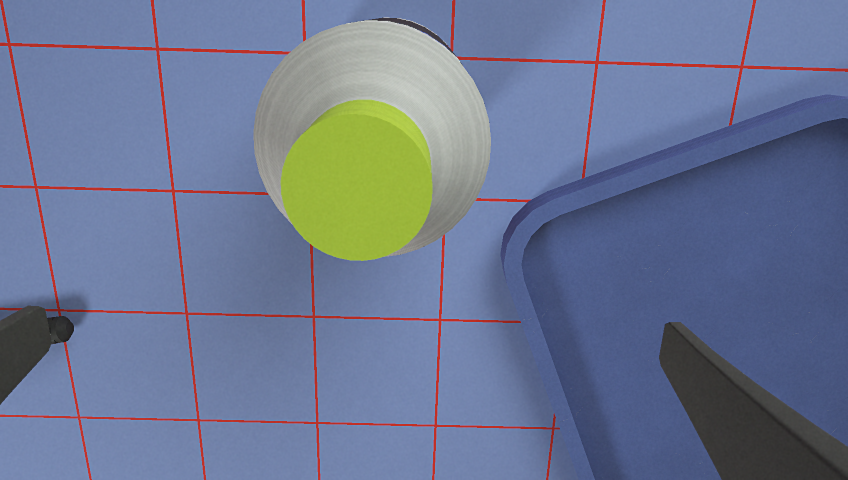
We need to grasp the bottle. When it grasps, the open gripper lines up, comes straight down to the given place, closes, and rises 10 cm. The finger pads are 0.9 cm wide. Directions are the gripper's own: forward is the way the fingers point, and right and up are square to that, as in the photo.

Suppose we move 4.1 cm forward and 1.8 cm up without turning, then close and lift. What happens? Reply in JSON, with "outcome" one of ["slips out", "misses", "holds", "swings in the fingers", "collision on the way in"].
{"outcome": "holds"}

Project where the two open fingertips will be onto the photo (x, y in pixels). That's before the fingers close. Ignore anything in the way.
[135, 171] and [612, 184]

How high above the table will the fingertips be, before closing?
10.3 cm
